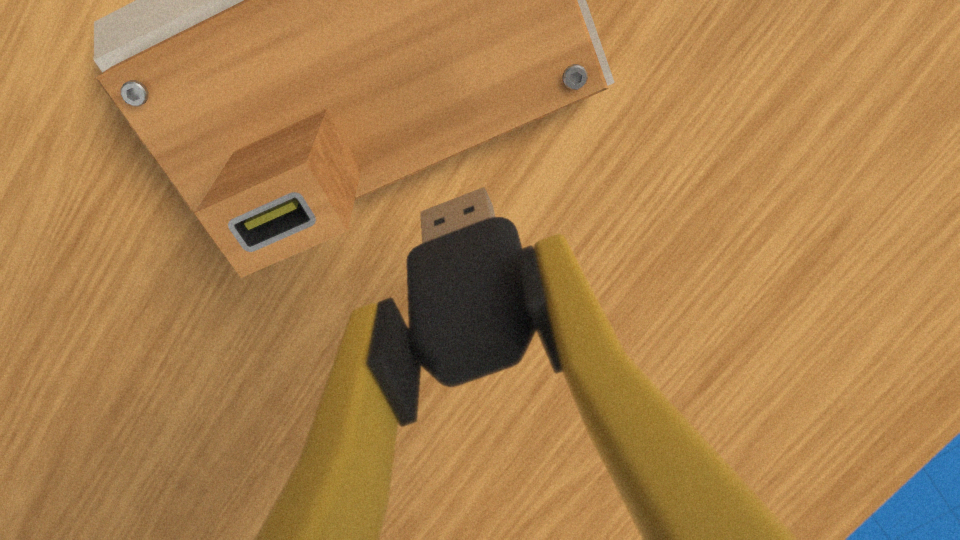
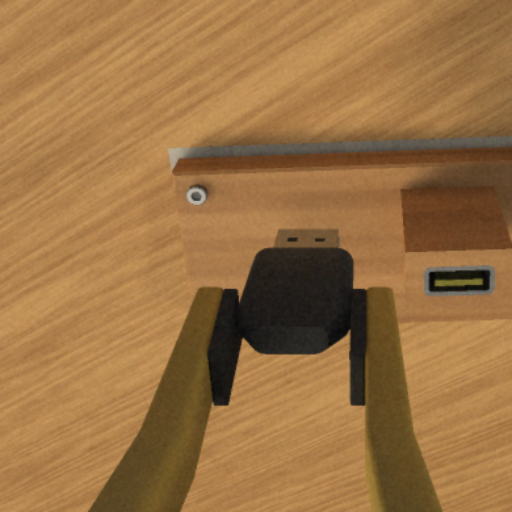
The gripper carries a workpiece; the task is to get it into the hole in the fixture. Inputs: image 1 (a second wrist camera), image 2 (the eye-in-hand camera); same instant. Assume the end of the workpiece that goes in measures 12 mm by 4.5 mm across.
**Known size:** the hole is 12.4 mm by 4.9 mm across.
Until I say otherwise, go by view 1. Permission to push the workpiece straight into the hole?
No. Tilt the workpiece's back end 4° left and 5° closer to the camera, pivoting on its tip. Roll it 2° counterclockwise, as seen from its back end. Shift the workpiece 30.6 mm left and 9.2 mm farther from the camera. Then guide it straight in.
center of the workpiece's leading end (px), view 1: [456, 208]
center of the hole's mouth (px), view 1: [272, 222]
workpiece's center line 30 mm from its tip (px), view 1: [472, 319]
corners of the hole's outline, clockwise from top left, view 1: [232, 224], [296, 196], [311, 220], [248, 247]
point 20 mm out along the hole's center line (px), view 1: [247, 282]
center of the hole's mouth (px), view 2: [459, 280]
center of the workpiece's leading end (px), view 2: [308, 239]
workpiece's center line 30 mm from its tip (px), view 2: [295, 311]
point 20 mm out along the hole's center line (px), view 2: [470, 340]
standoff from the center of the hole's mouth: 0.4 mm
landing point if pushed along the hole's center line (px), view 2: [309, 238]
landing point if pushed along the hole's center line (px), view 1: [456, 207]

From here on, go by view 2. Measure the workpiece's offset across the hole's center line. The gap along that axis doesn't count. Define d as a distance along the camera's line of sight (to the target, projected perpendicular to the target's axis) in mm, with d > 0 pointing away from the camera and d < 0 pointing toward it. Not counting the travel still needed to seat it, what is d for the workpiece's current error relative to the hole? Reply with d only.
-11.0
